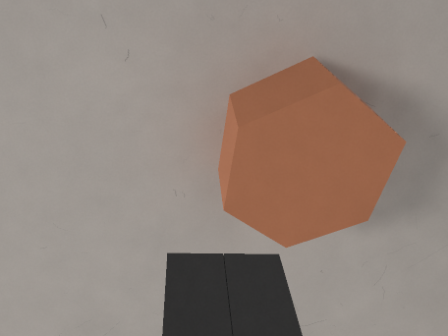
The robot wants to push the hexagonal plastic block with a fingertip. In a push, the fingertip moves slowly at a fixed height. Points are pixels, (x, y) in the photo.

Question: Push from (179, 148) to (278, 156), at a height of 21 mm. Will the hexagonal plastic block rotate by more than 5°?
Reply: No
